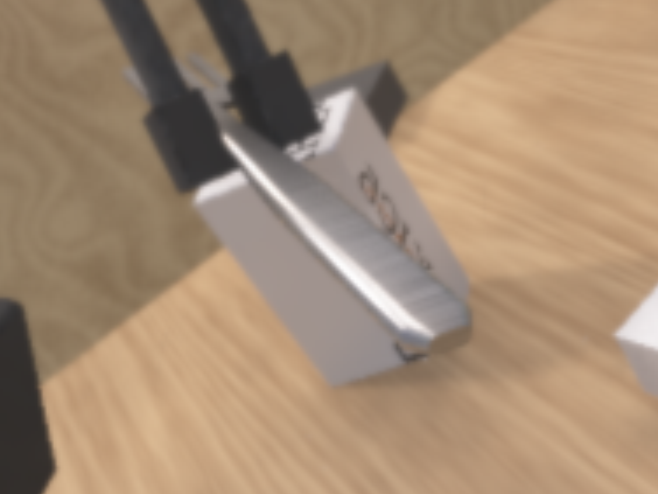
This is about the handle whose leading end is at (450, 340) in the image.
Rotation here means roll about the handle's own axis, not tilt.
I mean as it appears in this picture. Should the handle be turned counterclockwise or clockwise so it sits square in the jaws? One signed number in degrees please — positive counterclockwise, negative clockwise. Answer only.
9.7
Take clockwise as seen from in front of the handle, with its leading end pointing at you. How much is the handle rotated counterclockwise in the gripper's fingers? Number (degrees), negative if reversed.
-9.7
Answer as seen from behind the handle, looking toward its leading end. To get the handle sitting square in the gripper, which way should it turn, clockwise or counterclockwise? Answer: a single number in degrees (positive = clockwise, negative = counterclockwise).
9.7
